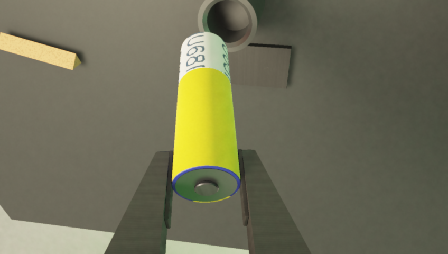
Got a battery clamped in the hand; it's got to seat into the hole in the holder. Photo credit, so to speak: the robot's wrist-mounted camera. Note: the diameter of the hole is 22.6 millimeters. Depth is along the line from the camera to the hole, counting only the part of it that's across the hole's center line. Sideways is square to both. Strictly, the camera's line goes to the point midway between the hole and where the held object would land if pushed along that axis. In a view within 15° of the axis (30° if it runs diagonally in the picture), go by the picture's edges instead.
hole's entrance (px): (226, 23)
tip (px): (204, 52)
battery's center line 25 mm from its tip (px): (204, 88)
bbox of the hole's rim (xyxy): [206, 1, 248, 44]
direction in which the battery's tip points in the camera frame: [-0.05, -0.74, 0.67]
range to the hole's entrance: 17.2 cm
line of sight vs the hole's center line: 22 deg
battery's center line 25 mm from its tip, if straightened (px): (188, 77)
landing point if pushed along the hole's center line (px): (218, 28)
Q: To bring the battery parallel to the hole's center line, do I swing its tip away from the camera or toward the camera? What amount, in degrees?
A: 2 deg away
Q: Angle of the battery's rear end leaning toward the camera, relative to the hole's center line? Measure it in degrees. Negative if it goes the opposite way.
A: -2
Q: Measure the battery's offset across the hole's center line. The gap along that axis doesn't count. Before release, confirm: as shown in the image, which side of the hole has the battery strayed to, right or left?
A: Left
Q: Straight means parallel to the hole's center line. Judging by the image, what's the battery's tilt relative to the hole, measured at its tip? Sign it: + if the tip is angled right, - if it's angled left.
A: -18°
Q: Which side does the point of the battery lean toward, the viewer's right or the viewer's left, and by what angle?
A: The viewer's left, 18°
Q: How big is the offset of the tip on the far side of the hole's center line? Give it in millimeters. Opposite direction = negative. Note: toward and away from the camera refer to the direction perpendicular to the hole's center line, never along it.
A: +5
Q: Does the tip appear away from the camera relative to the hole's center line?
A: yes
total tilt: 18 deg
